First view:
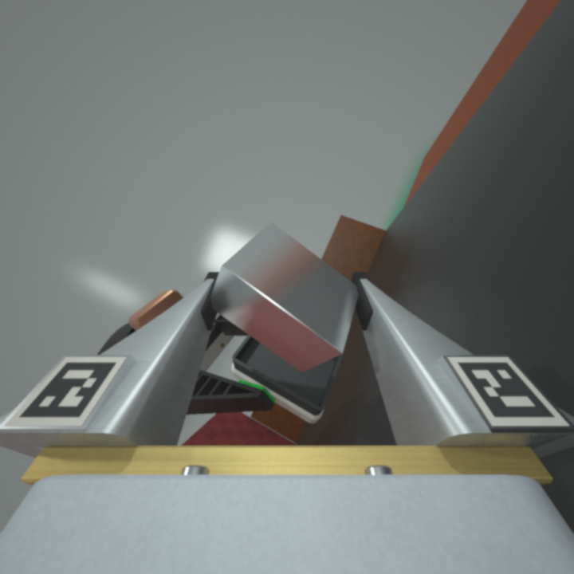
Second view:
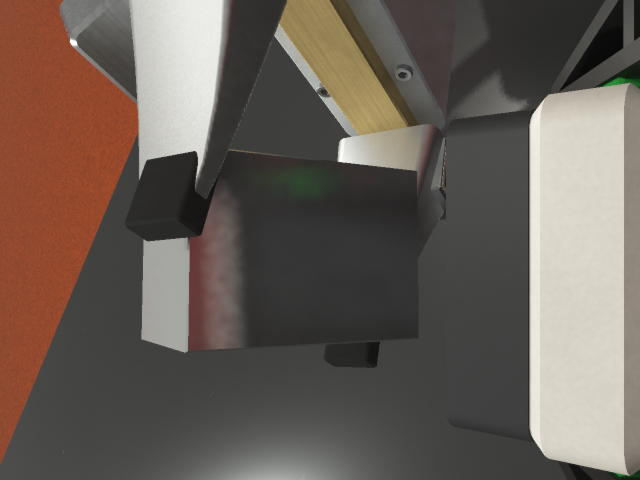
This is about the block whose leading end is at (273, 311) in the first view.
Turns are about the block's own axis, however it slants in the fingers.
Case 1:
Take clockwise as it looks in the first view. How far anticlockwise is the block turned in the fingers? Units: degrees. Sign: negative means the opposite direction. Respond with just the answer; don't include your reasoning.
-26.8

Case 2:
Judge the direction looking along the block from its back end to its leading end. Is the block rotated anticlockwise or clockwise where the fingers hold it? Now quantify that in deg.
clockwise, 26.8°
